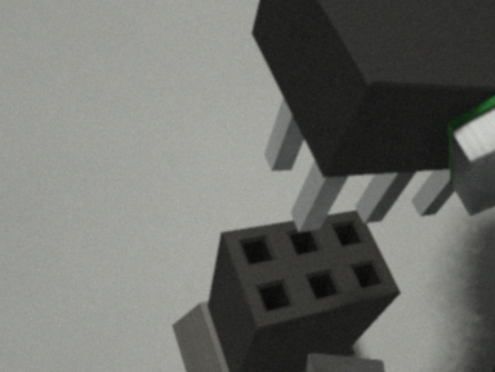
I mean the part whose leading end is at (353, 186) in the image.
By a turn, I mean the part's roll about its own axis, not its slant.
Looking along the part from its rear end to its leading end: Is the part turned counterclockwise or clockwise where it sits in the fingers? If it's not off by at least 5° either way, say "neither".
neither
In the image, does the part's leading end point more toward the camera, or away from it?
Away
